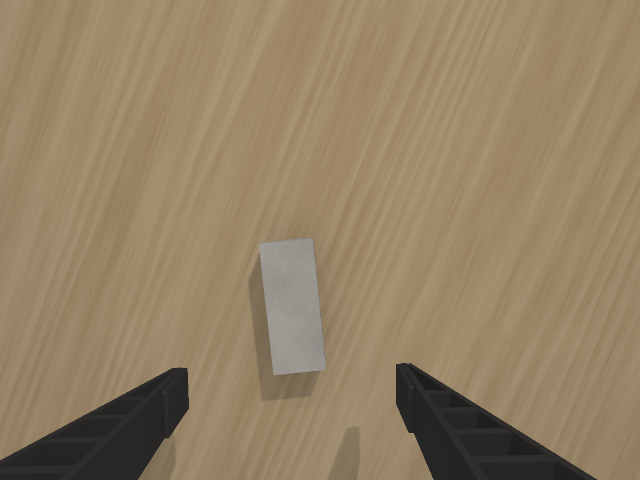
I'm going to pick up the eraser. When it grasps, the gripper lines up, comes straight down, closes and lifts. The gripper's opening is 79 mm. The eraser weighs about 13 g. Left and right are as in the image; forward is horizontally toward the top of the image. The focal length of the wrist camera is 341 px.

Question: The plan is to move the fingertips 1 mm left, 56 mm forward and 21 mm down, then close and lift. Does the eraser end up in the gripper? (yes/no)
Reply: yes

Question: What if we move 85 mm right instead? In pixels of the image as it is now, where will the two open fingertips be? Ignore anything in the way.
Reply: (410, 386) and (614, 382)
